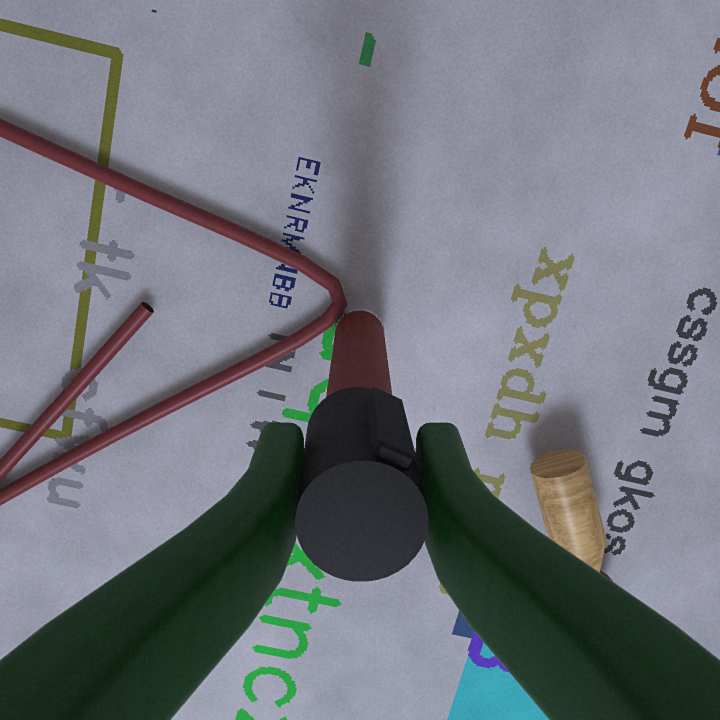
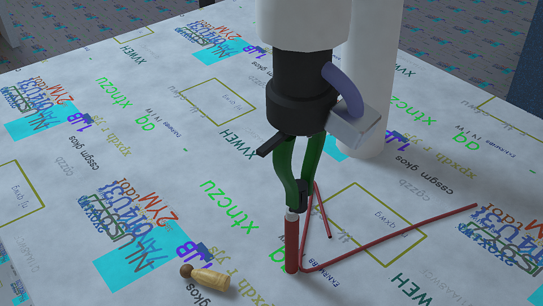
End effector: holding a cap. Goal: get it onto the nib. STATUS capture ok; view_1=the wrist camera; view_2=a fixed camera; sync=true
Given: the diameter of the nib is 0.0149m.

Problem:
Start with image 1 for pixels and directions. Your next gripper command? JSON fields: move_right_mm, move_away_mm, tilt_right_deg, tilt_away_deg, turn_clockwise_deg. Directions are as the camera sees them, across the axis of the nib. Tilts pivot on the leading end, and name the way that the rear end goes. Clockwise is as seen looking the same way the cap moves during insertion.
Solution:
{"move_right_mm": 0.4, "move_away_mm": 9.1, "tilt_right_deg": -1, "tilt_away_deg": 1, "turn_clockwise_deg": 0}
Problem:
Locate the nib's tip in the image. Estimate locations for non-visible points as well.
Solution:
(359, 475)
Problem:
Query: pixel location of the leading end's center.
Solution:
(357, 434)
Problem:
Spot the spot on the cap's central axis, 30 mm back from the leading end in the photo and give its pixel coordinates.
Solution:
(361, 508)
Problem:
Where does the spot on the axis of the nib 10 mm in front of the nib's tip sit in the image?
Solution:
(359, 499)
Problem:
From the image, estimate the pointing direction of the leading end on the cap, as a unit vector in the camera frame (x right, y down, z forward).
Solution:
[-0.02, -0.26, 0.97]
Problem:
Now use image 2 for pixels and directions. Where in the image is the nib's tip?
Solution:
(292, 205)
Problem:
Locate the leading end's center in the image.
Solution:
(298, 207)
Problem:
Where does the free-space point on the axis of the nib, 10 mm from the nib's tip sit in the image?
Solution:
(292, 198)
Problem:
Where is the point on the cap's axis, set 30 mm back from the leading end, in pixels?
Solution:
(299, 187)
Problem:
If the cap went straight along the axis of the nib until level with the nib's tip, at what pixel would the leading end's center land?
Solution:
(298, 208)
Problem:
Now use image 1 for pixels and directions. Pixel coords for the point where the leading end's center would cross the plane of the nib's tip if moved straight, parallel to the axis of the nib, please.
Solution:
(357, 430)
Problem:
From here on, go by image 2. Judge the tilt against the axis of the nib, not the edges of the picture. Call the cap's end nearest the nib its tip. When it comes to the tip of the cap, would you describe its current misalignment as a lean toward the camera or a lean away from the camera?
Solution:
Away
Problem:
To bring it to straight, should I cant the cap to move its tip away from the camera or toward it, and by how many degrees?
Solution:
Tip toward the camera, 2°
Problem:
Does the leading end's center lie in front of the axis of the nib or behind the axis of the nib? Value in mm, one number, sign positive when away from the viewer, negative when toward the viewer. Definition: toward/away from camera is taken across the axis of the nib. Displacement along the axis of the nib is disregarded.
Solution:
-5
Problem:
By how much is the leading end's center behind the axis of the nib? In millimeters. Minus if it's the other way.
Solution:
-5
